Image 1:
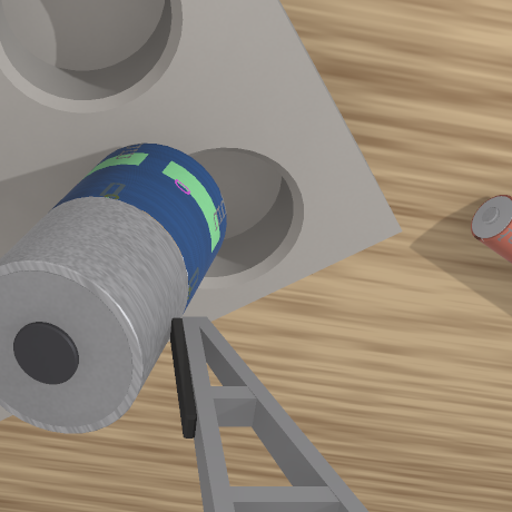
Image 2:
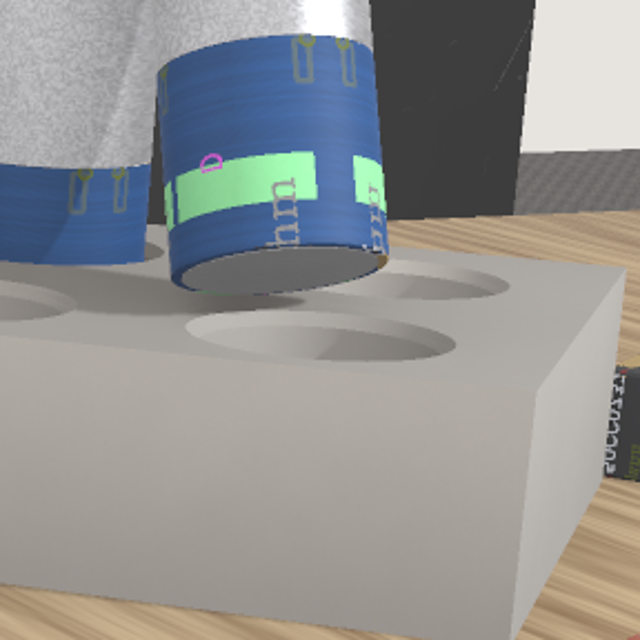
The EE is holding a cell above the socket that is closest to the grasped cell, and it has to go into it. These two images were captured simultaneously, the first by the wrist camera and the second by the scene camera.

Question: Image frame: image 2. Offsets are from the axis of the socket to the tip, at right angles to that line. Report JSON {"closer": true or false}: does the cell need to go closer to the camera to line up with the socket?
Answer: {"closer": true}

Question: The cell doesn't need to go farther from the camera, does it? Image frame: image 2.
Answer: No, it doesn't.

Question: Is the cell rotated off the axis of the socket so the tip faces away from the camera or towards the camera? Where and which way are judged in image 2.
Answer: towards

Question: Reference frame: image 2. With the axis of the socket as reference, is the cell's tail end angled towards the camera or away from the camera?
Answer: away

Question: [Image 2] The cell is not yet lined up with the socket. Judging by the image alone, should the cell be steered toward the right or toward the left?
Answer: Toward the right

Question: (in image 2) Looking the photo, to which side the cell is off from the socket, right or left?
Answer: Left

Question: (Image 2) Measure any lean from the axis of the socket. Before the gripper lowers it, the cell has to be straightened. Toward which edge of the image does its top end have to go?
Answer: Right

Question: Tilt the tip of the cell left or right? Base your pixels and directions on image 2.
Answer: Left
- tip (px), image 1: (153, 213)
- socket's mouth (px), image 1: (217, 222)
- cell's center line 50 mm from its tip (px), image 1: (71, 320)
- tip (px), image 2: (279, 271)
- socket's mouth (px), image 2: (320, 335)
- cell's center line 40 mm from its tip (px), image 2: (260, 18)
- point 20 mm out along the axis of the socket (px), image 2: (332, 200)
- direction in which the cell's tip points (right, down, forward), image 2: [0.05, 0.99, -0.12]
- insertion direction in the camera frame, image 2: [-0.03, 0.96, 0.28]
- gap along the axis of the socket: 6 mm
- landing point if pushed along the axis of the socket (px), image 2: (275, 313)
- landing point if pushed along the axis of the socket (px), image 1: (151, 197)
